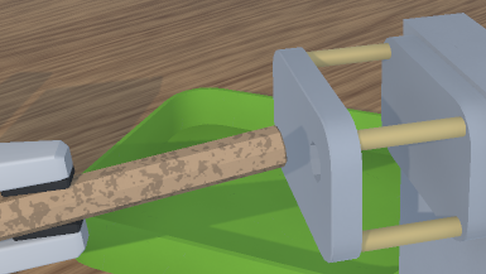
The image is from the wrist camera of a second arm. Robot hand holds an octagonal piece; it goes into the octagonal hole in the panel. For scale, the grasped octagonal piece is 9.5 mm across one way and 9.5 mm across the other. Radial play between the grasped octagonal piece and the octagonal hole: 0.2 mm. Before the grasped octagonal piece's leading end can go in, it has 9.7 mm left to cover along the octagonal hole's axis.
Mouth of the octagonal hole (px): (315, 162)
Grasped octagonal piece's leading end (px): (281, 145)
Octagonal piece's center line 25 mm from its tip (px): (182, 170)
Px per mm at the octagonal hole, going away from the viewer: 0.9
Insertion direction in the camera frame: [0.98, -0.08, 0.18]
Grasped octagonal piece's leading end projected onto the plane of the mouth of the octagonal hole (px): (319, 140)
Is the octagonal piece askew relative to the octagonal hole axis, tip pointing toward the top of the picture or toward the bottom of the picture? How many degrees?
6° up
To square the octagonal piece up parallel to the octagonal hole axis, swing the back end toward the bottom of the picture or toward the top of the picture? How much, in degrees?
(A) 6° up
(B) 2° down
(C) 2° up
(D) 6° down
A
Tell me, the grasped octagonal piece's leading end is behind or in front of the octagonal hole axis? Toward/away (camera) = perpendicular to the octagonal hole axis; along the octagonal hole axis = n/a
In front
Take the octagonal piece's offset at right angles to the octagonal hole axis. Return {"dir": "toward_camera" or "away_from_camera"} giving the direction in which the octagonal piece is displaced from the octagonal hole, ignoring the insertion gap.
{"dir": "toward_camera"}
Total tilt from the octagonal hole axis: 6°
